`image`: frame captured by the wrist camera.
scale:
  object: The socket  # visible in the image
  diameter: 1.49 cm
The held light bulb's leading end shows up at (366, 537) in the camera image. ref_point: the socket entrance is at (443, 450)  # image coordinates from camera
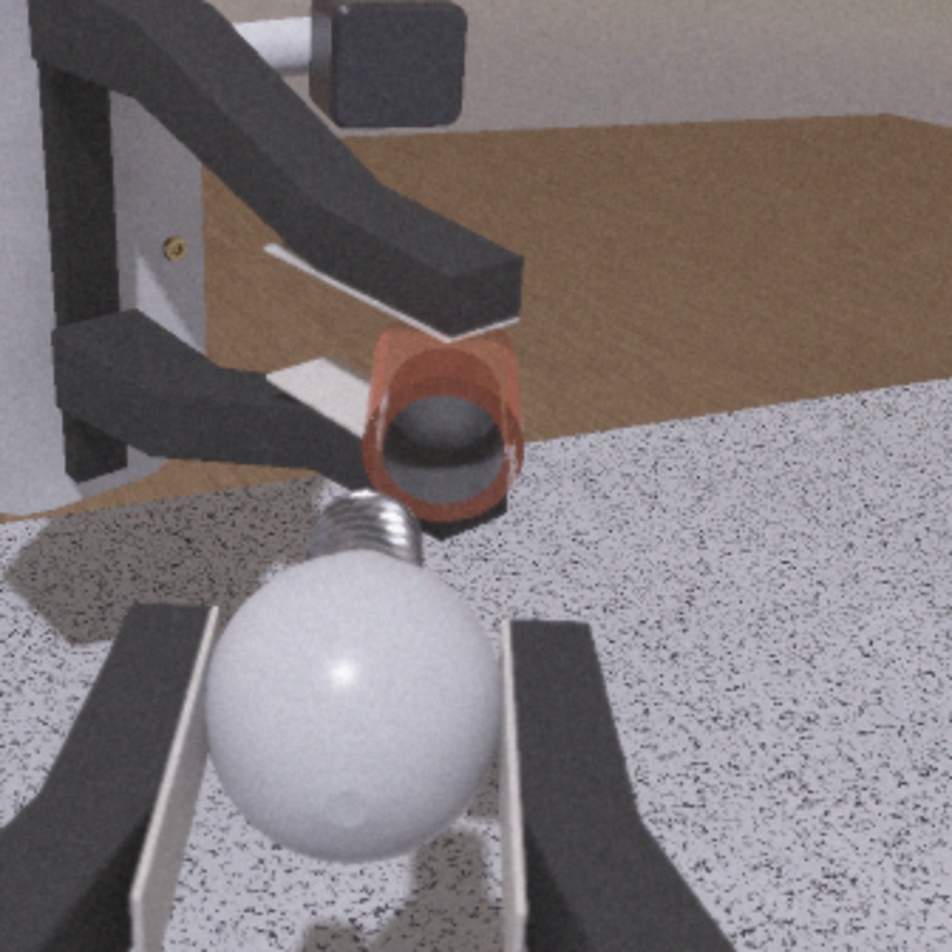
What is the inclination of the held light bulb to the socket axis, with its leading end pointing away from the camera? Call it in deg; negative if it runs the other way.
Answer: +0.2

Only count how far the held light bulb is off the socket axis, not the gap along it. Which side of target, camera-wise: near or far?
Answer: Far.

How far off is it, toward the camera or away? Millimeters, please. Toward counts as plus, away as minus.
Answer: -9.6 mm

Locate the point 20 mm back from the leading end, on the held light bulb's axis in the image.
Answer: (359, 635)

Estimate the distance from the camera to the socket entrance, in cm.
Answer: 17.6 cm

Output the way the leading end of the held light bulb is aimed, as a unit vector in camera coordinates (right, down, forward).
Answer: [-0.01, -0.39, 0.92]

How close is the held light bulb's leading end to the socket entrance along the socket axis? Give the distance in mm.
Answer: 5.5 mm

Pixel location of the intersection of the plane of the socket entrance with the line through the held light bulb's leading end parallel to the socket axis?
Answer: (368, 514)
